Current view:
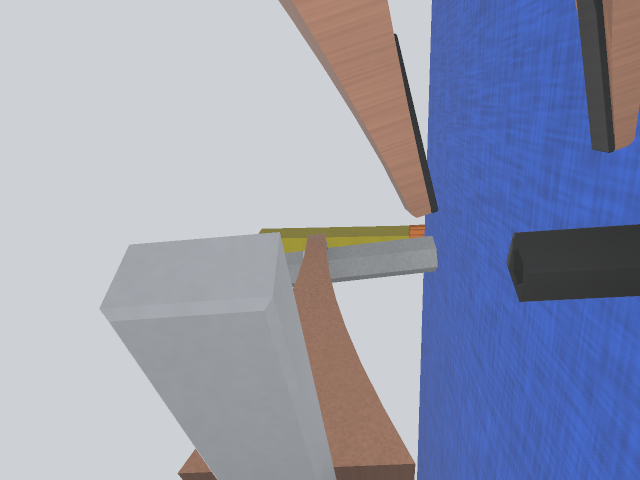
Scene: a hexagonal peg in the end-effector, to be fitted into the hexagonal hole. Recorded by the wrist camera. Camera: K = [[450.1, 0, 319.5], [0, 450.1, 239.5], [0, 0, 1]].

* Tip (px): (433, 253)
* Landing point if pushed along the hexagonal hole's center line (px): (518, 248)
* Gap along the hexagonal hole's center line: 19.6 mm
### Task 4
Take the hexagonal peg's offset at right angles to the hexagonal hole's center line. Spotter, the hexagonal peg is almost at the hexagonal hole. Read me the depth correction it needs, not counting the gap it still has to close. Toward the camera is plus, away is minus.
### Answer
-2.3 mm
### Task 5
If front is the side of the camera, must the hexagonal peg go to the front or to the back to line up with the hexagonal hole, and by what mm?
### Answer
To the back, 2.3 mm.
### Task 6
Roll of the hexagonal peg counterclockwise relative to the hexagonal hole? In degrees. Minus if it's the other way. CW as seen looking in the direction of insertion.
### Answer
4
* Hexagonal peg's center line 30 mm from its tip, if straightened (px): (311, 261)
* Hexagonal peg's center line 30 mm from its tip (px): (311, 267)
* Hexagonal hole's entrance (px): (516, 267)
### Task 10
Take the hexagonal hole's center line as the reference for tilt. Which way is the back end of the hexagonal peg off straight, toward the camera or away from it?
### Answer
Toward the camera, by 2°.
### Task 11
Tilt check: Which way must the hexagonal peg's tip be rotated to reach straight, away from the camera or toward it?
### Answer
The tip must be rotated 2° toward the camera.
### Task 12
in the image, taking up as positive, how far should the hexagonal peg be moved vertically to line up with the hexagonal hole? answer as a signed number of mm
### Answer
-4.5 mm
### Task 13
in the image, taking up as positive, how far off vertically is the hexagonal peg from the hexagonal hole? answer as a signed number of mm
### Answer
+4.5 mm
